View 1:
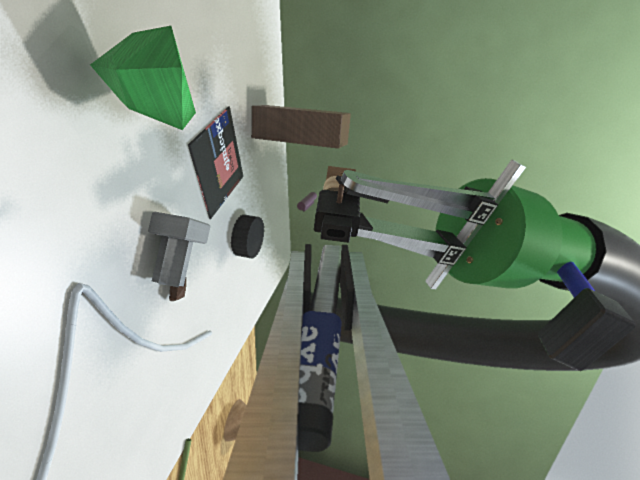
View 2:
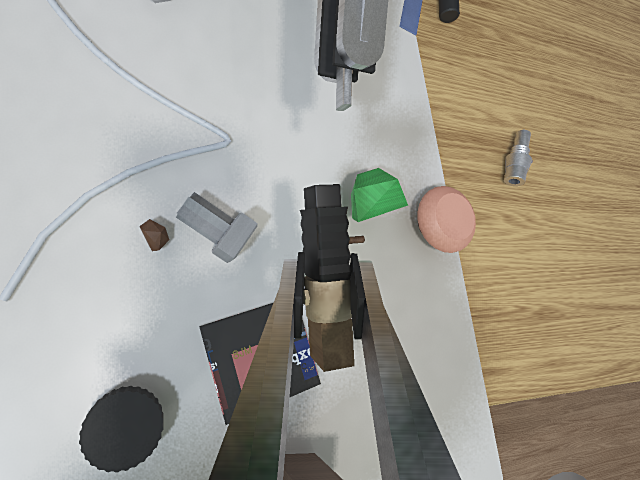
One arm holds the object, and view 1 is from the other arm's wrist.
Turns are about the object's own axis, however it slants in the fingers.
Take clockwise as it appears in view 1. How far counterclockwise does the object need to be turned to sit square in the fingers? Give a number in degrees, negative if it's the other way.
-17
